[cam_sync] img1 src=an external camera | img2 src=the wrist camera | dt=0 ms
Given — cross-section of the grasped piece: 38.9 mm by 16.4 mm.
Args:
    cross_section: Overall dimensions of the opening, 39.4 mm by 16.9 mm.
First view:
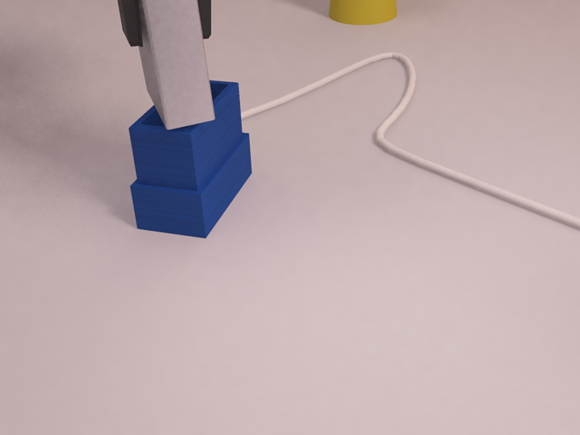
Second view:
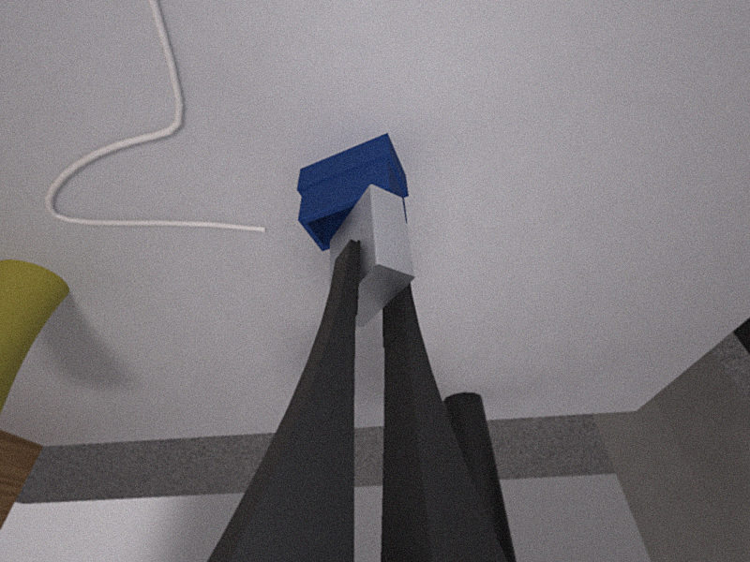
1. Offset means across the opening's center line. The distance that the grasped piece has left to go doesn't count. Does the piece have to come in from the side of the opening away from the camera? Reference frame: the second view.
No
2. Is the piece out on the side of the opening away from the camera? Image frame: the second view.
No
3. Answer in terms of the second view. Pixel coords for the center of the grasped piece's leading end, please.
(364, 221)
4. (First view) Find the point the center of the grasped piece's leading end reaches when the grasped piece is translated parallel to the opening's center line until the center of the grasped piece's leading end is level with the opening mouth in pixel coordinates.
(180, 109)
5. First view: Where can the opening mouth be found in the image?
(186, 103)
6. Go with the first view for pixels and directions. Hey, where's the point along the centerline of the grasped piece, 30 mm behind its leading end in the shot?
(164, 18)
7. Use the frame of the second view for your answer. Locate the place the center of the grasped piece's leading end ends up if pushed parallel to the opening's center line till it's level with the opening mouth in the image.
(364, 218)
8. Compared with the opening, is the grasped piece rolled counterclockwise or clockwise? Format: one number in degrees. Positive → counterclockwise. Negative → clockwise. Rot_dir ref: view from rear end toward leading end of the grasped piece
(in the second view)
36
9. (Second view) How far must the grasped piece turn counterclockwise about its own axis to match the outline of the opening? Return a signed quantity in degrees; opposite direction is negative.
-36
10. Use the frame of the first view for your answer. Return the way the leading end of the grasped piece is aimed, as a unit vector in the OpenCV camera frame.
[0.08, 0.84, 0.53]
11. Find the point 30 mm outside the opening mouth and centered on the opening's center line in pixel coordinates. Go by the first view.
(176, 19)
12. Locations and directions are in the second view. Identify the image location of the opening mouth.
(353, 222)
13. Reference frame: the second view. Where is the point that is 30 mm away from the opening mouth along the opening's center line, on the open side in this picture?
(352, 271)
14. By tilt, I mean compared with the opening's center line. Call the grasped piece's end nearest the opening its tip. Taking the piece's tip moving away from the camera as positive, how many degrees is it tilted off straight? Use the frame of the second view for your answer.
-2°
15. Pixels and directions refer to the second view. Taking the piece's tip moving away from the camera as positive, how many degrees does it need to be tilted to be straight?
2°
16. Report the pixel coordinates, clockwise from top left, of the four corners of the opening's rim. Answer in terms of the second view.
(306, 223), (385, 194), (399, 221), (324, 246)
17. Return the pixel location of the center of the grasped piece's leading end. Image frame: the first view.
(179, 103)
